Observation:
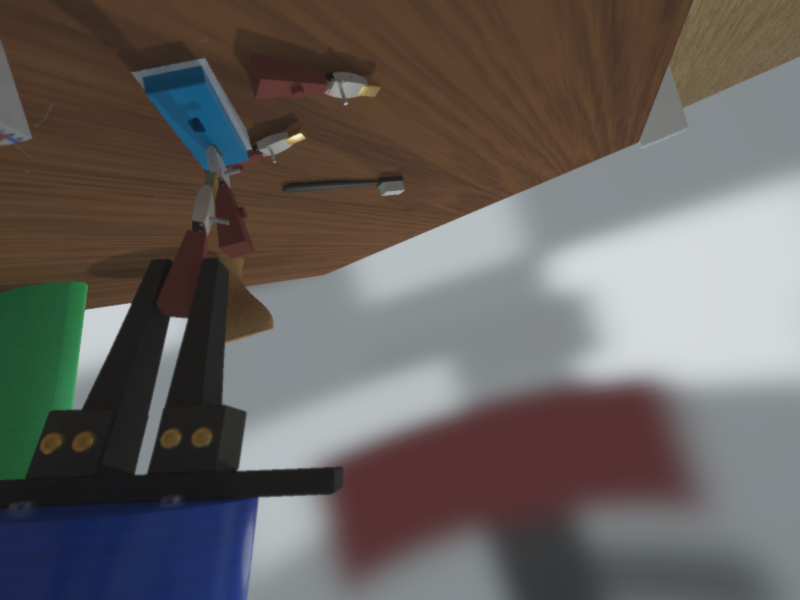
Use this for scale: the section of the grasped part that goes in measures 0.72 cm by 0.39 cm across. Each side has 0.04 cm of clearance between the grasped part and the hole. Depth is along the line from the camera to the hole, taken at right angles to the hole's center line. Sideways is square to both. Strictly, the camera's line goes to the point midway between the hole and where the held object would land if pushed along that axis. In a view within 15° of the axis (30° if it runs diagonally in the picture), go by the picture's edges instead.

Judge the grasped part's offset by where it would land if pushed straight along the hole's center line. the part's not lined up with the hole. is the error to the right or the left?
to the right

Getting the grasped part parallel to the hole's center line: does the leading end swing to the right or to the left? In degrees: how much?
left, 19°

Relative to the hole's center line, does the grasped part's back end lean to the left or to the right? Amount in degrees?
left, 19°

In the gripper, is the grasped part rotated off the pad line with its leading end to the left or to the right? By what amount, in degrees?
0°

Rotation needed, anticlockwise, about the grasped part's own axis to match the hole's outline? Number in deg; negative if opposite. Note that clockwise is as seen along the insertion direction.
+19

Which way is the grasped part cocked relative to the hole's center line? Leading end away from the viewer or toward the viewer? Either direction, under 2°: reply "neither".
away

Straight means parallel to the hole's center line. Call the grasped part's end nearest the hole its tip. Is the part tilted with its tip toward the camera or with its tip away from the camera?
It's tilted 4° with its tip away from the camera.
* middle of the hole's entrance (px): (196, 125)
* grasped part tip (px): (212, 177)
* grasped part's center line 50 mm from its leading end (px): (185, 288)
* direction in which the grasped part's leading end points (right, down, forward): [-0.03, -0.91, 0.41]
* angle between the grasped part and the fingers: 0°
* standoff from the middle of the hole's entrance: 25.6 mm
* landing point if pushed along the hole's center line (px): (200, 126)
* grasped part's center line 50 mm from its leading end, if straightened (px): (239, 290)
